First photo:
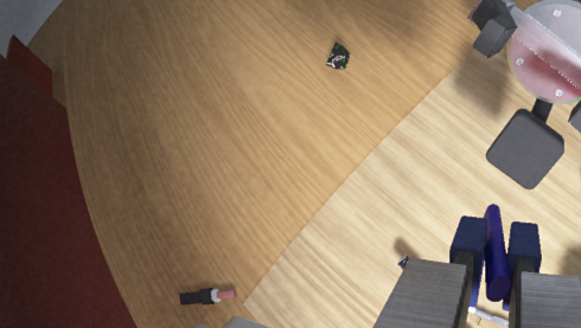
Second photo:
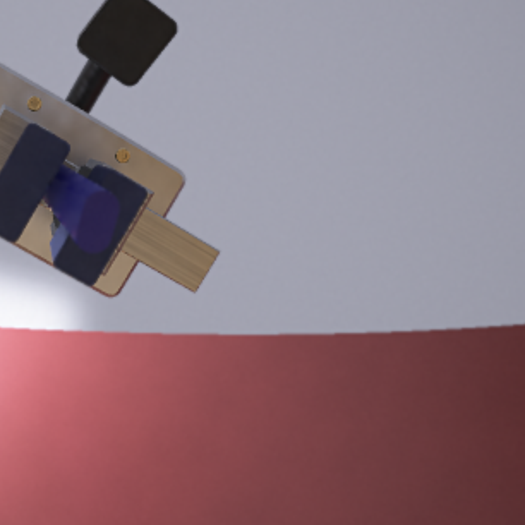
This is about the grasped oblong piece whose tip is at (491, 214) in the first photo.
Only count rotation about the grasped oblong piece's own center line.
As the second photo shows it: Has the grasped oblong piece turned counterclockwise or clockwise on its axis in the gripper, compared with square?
counterclockwise

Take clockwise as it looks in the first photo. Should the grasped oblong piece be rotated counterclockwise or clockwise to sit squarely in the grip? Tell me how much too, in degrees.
counterclockwise, 15 degrees

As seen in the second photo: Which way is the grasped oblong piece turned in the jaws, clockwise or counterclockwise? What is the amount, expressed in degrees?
counterclockwise, 15 degrees

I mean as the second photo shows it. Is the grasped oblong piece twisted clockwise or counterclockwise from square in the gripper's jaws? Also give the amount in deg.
counterclockwise, 15 degrees
